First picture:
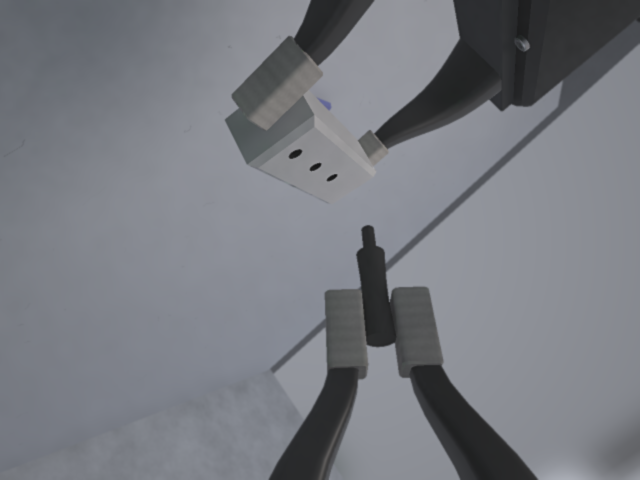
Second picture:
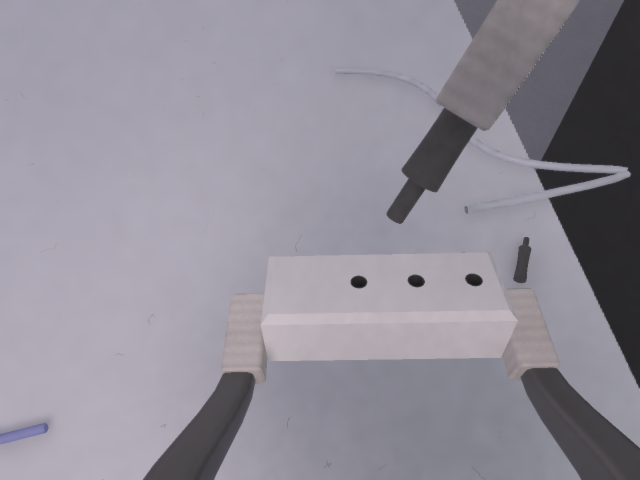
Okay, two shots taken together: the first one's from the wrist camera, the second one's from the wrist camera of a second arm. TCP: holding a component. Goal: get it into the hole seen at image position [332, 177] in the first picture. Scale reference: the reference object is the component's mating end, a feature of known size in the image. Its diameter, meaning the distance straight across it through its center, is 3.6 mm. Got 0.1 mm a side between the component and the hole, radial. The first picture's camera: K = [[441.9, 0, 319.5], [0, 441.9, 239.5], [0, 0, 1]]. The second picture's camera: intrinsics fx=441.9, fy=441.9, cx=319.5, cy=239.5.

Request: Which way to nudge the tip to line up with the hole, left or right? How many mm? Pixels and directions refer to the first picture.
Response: 1.6 mm left
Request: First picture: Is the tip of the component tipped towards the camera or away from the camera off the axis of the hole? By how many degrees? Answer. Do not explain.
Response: 27° away
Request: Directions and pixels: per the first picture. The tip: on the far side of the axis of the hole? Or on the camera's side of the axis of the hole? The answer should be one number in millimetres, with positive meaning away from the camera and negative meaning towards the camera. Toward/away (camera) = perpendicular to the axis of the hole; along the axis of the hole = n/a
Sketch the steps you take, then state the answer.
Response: The first picture: tip at [367, 229], hole at [332, 177]
The second picture: tip at [394, 218], hole at [358, 281]
Let g be the gap along the axis, d the offset away from the first picture's camera, and s the offset to the right in the first picture
s ≈ 1.6 mm
In the first picture it looks 17.3 mm out along the axis: 0.92 g + 0.38 d = 17.3
In the second picture it looks 6.2 mm across the axis (right is positive): -1.0 d - 0.1 s = 6.2
Solving: g = 21.4 mm, d = -6.4 mm
Final answer: -6.4
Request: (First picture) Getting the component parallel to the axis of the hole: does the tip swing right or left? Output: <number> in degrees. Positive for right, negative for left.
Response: -18
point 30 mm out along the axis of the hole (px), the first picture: [379, 262]
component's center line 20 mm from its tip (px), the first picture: [374, 290]
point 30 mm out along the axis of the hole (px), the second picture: [363, 172]
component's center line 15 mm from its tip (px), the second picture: [439, 149]
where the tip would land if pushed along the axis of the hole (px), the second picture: [386, 291]
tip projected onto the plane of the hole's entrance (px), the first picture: [332, 167]
